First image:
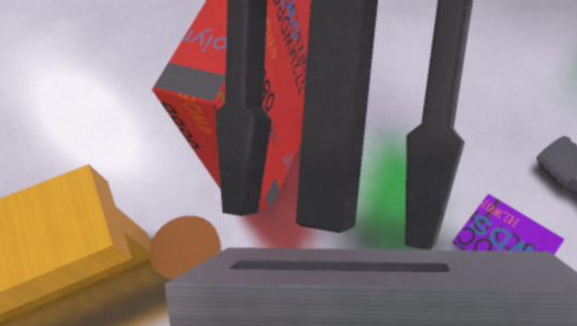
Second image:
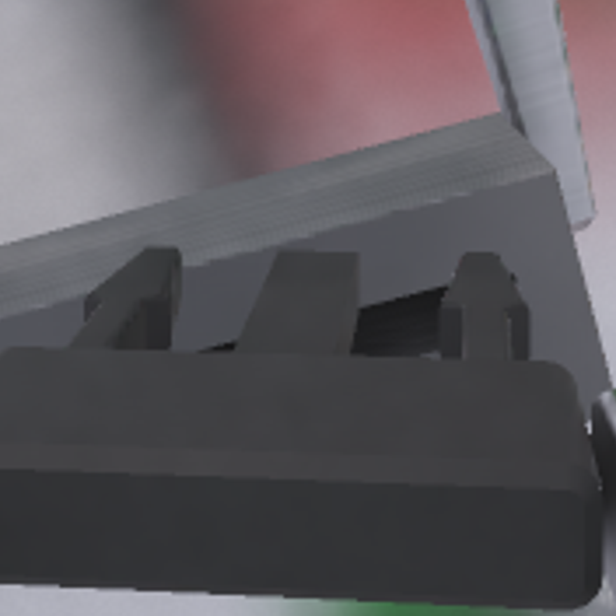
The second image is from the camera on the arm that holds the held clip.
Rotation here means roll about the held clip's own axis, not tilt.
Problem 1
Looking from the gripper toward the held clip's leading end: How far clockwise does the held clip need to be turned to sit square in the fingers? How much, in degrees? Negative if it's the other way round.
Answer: 0
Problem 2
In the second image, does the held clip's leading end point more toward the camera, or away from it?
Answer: Away
